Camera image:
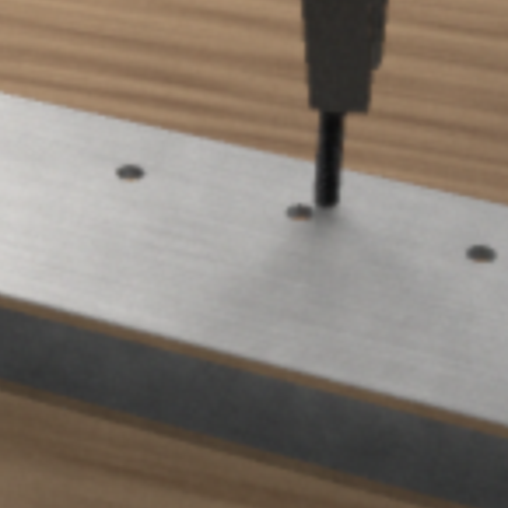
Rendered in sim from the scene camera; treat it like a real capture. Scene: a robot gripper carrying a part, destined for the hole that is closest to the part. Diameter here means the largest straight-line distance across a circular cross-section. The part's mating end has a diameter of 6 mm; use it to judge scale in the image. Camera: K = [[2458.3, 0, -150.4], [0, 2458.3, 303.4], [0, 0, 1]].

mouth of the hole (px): (300, 212)
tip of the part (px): (326, 201)
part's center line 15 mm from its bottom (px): (330, 145)
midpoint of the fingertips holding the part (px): (346, 82)
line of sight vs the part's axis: 55°
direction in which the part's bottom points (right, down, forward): [0.06, 0.79, 0.61]
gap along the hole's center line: 1.1 mm
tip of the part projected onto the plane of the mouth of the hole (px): (325, 205)
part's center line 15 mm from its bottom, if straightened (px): (330, 145)
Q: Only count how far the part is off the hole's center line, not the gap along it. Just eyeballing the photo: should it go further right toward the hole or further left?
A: It should go further left.
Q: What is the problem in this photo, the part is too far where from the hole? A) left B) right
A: B
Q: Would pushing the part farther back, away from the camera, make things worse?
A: Yes
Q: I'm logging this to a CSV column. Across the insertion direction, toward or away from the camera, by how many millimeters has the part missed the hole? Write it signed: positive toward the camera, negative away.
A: -3.2
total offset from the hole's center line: 6.3 mm
